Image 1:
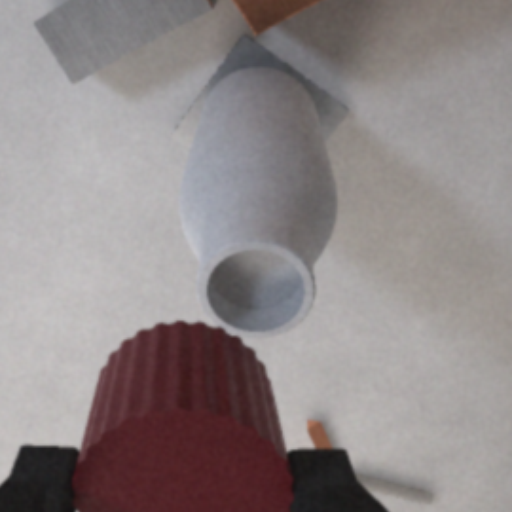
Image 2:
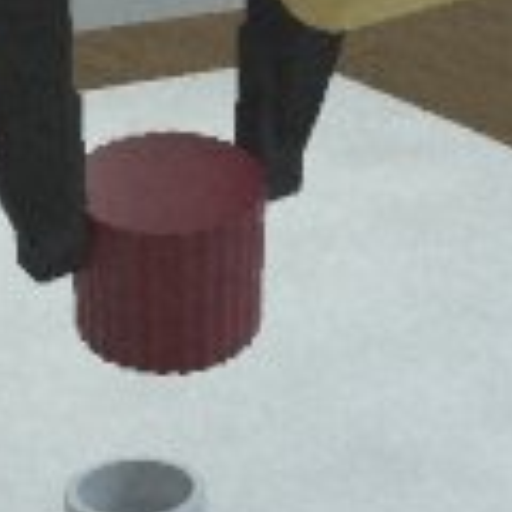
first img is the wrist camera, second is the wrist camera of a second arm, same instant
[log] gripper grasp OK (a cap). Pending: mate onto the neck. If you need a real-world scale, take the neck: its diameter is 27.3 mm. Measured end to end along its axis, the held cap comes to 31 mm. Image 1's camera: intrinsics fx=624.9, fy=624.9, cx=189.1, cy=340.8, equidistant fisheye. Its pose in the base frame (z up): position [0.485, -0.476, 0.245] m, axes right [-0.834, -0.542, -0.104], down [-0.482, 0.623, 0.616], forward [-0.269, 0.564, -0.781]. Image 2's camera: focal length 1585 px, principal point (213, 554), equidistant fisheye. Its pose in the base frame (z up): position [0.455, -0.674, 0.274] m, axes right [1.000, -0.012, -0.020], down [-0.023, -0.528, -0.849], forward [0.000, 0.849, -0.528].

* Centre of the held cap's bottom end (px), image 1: (183, 401)
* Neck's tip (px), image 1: (255, 292)
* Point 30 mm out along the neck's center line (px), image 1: (252, 380)
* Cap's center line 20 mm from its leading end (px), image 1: (183, 462)
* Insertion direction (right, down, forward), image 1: [0.10, -0.62, 0.78]
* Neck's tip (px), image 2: (135, 487)
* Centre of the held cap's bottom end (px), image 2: (168, 317)
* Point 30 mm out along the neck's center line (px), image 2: (128, 343)
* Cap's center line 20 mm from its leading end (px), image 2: (167, 229)
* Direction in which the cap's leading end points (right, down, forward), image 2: [-0.01, 0.70, 0.71]
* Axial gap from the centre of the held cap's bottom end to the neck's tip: 29.3 mm
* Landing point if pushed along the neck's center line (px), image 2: (173, 454)
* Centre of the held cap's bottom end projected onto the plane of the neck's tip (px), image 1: (197, 314)

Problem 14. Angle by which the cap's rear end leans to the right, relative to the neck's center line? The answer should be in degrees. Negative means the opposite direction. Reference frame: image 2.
1

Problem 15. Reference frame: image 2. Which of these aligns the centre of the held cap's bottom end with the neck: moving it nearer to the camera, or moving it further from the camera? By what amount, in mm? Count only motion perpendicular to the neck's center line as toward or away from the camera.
12.9 mm nearer

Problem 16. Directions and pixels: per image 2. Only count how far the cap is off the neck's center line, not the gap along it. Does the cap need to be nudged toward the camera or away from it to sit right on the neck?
Toward it

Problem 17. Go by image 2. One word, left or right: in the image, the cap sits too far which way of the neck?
right

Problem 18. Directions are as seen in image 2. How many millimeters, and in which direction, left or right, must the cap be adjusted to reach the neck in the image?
7.6 mm, left

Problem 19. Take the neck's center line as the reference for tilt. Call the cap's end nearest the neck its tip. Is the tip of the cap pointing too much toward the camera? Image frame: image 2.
No

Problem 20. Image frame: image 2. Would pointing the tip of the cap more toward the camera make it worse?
No
